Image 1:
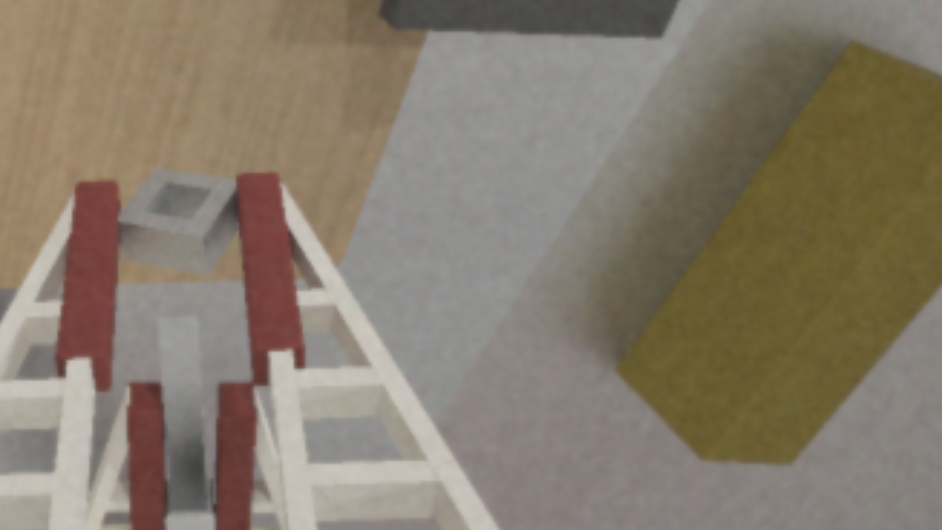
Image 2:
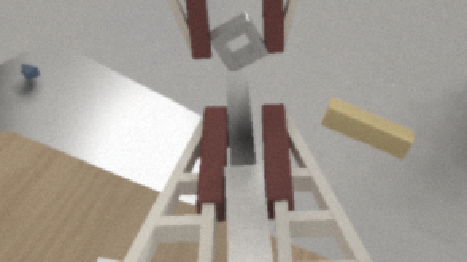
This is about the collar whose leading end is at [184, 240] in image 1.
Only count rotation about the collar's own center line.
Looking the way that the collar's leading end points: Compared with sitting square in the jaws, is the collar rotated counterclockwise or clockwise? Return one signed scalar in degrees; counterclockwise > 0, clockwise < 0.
-25
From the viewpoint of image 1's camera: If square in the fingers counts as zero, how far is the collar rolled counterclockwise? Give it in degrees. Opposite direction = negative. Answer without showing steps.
-25
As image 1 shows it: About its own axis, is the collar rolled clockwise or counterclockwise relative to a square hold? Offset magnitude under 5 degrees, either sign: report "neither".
Clockwise
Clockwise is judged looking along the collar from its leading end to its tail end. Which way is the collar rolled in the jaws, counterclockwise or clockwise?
Counterclockwise
